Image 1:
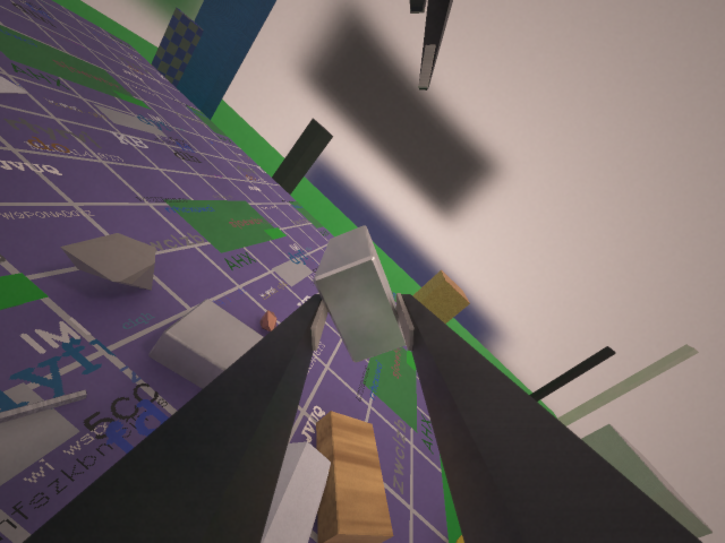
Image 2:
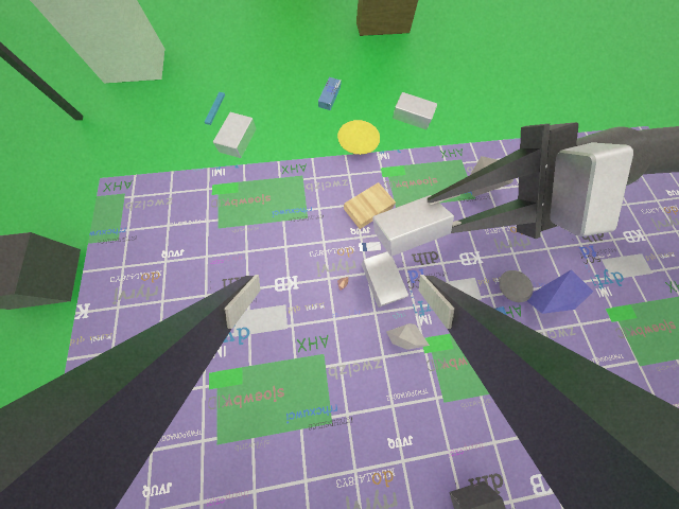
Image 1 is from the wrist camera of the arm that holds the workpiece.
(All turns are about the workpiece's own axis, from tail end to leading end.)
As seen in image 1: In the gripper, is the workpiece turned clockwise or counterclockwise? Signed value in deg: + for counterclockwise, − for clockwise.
21
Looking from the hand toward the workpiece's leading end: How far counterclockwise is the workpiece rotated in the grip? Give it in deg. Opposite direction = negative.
21
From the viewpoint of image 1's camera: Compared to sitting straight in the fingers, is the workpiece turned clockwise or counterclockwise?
Counterclockwise
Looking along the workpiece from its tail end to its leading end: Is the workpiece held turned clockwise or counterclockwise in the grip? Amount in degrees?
Counterclockwise, 21°
